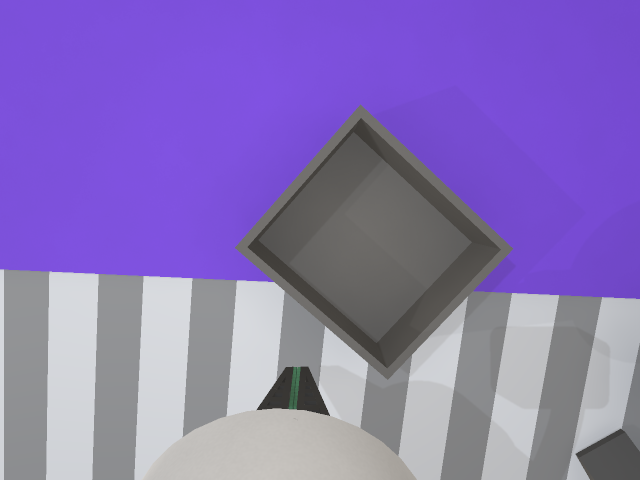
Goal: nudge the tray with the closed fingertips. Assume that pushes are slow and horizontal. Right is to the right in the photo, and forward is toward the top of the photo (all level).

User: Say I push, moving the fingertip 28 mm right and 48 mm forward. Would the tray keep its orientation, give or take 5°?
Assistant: Yes
